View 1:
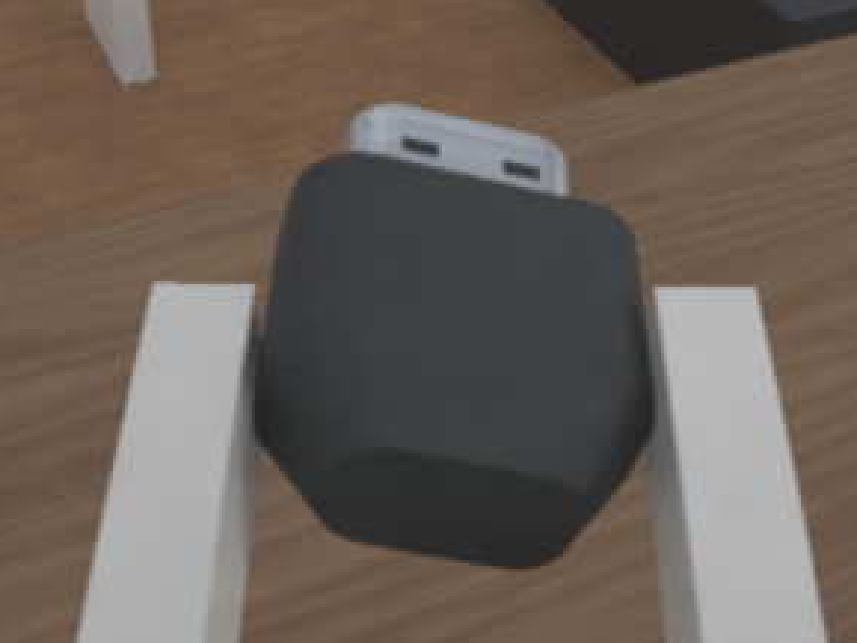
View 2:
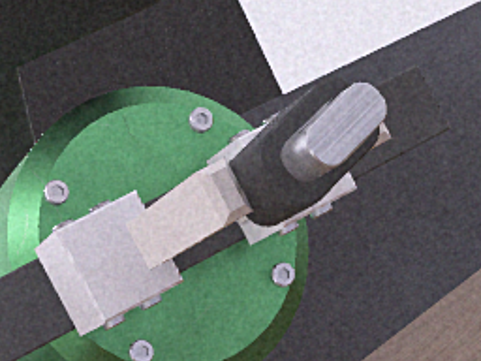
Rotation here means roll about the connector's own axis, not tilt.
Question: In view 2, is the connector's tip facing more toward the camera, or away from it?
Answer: toward

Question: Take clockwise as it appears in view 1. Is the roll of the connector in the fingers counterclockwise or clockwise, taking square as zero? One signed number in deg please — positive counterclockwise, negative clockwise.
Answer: -16

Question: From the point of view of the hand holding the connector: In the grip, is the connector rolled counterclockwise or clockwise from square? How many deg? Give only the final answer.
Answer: 16° clockwise
